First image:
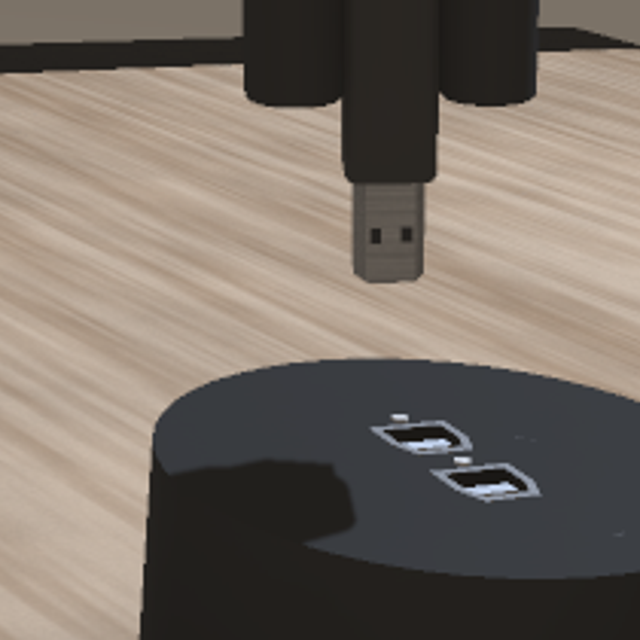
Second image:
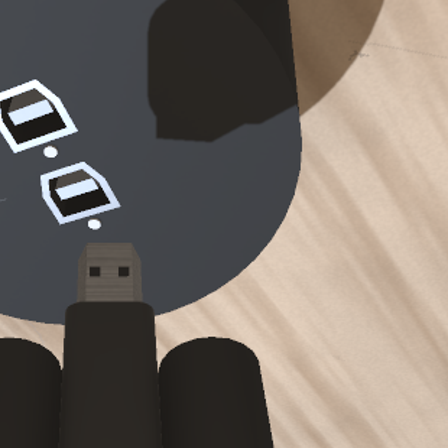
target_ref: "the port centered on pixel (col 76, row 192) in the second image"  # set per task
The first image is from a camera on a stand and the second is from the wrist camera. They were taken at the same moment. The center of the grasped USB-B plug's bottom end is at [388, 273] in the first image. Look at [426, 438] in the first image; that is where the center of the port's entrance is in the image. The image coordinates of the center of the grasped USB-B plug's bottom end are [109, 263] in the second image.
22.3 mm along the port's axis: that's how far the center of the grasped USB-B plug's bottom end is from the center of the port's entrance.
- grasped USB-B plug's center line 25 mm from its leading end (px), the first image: [389, 58]
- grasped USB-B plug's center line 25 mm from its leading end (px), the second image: [110, 415]
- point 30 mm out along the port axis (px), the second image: [48, 339]
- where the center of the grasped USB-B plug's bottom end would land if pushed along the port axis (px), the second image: [123, 157]
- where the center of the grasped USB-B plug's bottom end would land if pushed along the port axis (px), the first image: [370, 455]
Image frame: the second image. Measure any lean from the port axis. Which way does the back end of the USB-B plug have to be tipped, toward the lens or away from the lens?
Away from the lens
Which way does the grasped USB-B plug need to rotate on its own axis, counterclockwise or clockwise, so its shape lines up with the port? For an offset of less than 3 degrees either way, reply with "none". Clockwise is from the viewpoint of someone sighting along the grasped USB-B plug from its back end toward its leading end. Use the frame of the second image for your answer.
counterclockwise
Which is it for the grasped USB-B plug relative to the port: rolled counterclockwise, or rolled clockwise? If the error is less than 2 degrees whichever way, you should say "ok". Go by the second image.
clockwise
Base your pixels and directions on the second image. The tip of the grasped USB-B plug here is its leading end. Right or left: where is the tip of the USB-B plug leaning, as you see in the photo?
left
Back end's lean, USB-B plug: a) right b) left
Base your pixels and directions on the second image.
a
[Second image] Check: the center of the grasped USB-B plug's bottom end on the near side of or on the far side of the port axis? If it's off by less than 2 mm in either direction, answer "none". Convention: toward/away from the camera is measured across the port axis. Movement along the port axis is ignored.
near side
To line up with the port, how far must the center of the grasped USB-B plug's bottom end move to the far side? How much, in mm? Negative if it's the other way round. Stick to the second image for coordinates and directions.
8.0
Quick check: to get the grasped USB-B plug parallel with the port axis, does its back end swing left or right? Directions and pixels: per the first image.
right
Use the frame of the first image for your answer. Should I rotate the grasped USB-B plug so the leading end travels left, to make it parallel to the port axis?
yes
